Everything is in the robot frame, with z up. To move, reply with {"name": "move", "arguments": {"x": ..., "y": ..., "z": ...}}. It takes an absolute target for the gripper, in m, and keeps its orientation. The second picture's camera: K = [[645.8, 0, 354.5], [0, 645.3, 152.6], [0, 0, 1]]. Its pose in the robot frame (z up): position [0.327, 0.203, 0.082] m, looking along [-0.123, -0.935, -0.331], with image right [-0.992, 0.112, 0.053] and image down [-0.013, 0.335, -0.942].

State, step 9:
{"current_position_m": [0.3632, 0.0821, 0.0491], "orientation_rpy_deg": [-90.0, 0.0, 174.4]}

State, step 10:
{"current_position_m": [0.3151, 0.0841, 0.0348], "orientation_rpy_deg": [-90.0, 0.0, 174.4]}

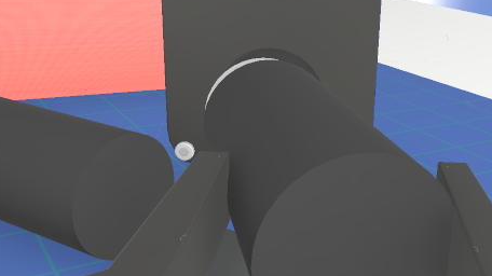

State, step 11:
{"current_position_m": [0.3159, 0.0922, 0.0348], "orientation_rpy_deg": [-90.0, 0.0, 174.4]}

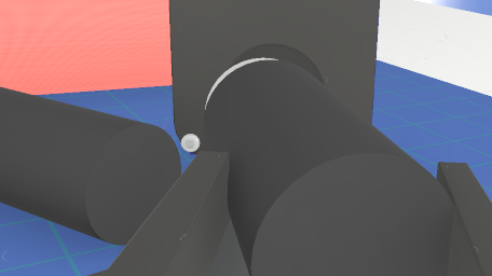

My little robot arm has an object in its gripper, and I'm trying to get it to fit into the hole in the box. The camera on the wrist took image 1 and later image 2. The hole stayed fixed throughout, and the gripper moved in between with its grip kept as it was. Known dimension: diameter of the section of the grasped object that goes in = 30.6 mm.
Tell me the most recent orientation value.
[-90.0, 0.0, 174.4]
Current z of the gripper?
0.0348
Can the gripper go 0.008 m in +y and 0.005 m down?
{"name": "move", "arguments": {"x": 0.3159, "y": 0.1002, "z": 0.0298}}
